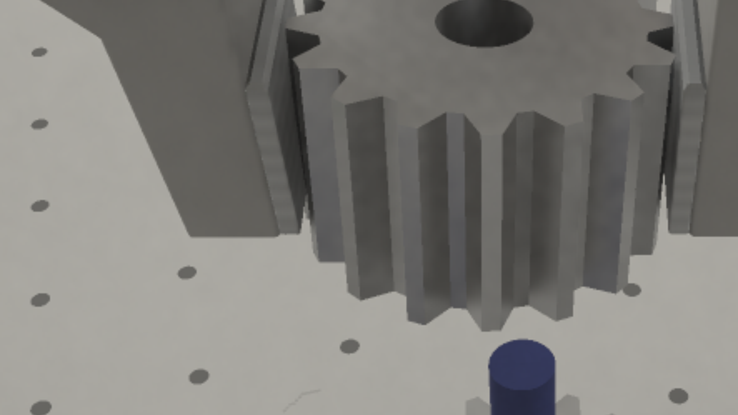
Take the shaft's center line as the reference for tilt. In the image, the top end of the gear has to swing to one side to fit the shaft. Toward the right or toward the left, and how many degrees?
Toward the left, 2°
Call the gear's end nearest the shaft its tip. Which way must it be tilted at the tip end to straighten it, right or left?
right
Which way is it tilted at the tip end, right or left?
left
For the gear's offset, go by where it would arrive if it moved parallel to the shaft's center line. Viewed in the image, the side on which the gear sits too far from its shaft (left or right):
Left
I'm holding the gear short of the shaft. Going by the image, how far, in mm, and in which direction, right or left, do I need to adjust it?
3.5 mm, right
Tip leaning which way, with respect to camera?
Toward the camera.
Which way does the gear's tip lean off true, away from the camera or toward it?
Toward
